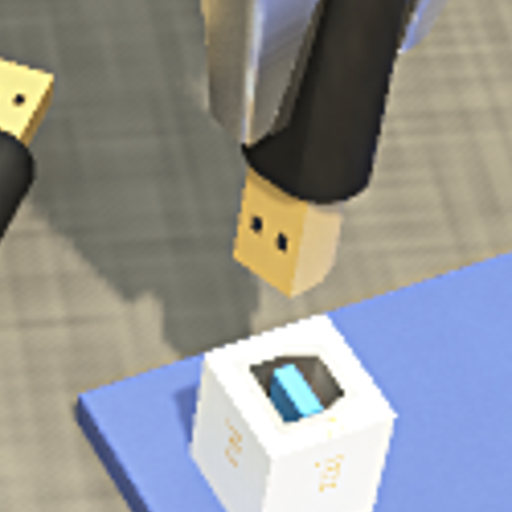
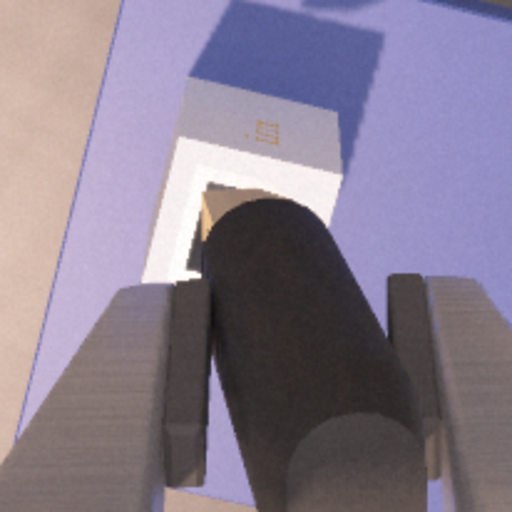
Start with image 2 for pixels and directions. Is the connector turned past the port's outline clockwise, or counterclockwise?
counterclockwise
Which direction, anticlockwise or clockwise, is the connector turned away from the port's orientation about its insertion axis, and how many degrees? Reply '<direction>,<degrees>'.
anticlockwise,16
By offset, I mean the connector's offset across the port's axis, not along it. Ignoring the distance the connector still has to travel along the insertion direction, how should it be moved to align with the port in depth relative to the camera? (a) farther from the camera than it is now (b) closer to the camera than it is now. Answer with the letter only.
a
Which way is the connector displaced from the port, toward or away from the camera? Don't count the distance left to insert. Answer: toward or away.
toward
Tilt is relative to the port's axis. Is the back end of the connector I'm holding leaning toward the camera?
Yes.
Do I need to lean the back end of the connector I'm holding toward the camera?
No.
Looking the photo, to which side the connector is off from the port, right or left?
Right
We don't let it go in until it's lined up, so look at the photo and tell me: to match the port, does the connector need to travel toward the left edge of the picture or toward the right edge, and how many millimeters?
Toward the left edge, 0.8 mm
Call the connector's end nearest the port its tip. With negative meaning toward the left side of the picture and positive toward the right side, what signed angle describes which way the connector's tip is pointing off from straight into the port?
-7°
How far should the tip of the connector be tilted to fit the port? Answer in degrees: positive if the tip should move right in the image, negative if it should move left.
+7°
